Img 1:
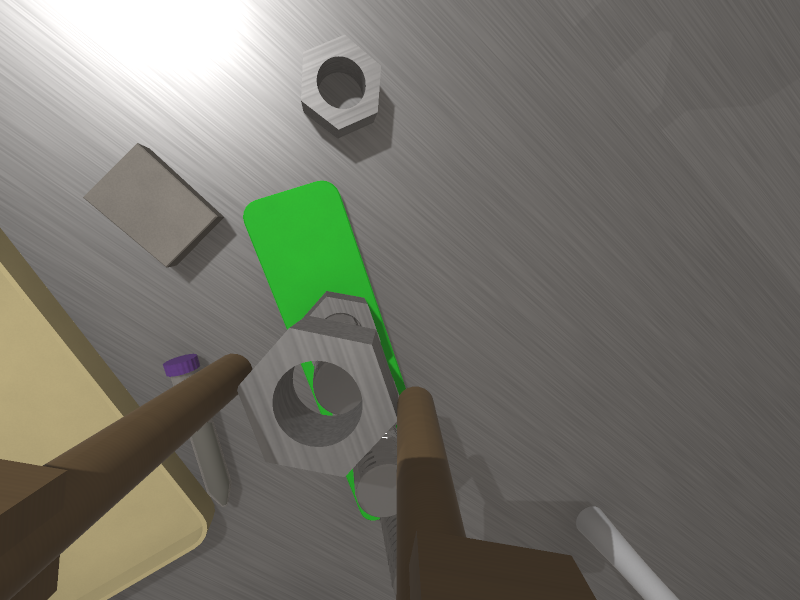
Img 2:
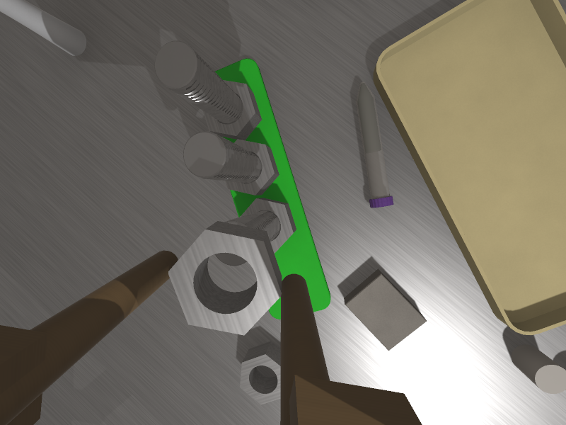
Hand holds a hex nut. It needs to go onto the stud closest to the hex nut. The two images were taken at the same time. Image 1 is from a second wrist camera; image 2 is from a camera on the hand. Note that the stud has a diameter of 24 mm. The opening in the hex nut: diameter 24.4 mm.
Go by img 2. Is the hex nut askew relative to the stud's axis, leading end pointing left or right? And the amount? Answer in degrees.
9.9° left
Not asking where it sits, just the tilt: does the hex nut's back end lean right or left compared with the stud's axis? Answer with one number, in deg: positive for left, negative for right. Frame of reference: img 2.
-9.9
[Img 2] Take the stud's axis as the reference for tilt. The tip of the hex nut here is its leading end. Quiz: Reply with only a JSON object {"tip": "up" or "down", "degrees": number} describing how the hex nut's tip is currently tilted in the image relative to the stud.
{"tip": "up", "degrees": 2.9}
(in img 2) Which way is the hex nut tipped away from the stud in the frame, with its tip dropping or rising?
rising
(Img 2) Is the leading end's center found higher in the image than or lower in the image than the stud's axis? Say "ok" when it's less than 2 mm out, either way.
Lower
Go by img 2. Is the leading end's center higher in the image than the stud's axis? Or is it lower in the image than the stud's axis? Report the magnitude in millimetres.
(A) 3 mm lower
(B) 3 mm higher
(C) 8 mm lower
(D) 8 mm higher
C
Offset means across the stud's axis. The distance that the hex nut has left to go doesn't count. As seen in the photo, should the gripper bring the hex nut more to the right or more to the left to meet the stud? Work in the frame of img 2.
It should bring it more to the left.
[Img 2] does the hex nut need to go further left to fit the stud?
yes
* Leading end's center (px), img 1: (330, 379)
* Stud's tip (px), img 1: (346, 386)
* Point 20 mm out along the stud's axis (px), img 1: (348, 411)
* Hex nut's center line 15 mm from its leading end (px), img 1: (321, 397)
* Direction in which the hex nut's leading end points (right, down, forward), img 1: [-0.01, -0.13, 0.99]
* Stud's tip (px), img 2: (232, 243)
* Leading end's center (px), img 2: (234, 266)
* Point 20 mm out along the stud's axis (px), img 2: (216, 252)
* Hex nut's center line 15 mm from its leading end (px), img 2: (228, 278)
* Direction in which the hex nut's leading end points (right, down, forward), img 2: [-0.01, -0.13, 0.99]
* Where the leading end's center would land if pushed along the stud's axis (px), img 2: (242, 259)
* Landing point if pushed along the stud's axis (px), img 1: (330, 366)
